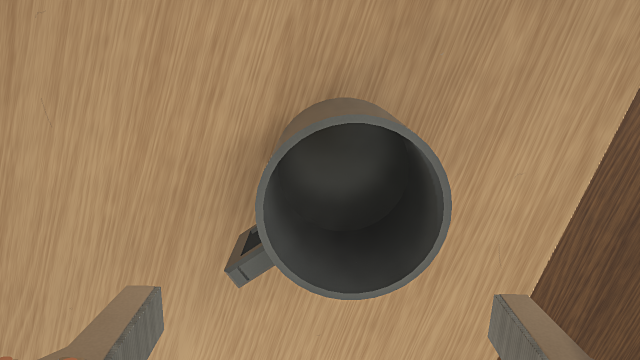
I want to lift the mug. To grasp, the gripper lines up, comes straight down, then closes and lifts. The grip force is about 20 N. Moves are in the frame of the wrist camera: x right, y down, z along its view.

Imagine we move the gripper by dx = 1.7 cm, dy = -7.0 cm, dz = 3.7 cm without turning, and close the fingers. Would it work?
No

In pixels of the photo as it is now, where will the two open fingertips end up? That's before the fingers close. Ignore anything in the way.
(237, 113) and (496, 120)

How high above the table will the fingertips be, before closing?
7.5 cm
